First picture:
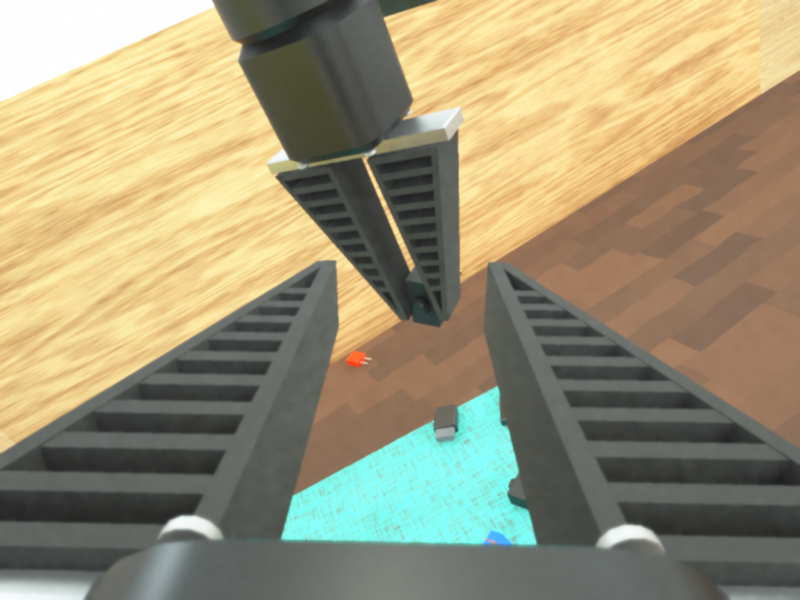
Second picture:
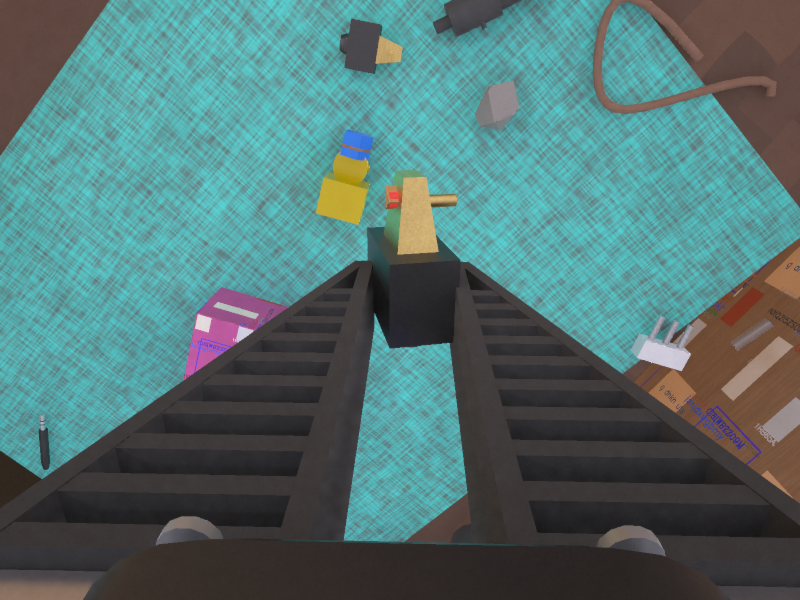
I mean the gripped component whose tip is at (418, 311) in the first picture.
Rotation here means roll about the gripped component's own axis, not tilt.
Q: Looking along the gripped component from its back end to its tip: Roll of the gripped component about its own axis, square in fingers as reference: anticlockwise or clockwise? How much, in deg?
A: 13° anticlockwise
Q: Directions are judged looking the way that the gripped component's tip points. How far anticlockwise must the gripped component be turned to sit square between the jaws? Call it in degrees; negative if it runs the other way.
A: -13
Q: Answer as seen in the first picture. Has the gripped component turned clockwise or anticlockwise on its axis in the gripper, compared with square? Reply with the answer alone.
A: clockwise
